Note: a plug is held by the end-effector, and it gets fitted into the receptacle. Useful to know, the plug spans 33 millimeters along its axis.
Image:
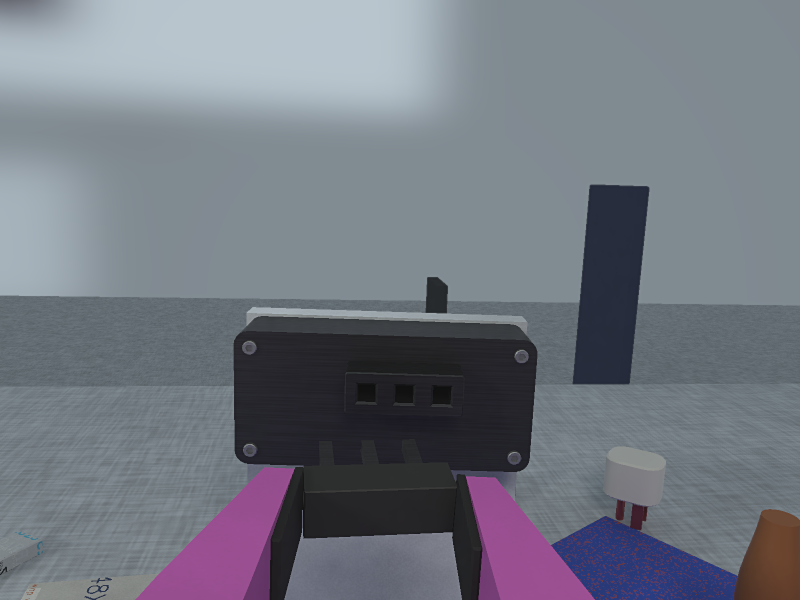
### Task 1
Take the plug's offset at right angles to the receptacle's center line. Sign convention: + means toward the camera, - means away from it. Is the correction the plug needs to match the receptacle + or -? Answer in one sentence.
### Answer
The correction is +.

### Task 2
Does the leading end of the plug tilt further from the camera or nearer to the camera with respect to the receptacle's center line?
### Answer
Nearer

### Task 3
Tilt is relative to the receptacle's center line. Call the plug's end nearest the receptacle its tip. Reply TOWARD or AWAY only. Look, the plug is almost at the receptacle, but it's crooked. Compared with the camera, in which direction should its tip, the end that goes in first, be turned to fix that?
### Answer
AWAY

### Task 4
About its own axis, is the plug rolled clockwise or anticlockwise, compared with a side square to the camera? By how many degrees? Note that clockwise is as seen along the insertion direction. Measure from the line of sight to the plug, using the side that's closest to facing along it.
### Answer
13° clockwise

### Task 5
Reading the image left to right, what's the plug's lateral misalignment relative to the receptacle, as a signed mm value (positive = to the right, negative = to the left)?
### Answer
-10.7 mm

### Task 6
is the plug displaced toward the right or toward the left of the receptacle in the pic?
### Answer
toward the left

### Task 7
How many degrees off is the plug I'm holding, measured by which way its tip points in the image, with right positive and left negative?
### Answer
-8°

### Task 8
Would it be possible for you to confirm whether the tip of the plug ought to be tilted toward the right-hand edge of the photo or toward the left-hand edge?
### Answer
It ought to be tilted toward the right-hand edge.
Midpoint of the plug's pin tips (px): [367, 445]
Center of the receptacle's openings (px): [404, 395]
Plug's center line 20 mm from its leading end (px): [375, 483]
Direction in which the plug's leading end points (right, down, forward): [-0.15, -0.29, 0.95]
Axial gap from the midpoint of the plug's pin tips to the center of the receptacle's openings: 20.4 mm
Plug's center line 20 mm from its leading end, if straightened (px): [363, 476]
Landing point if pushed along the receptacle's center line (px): [369, 420]
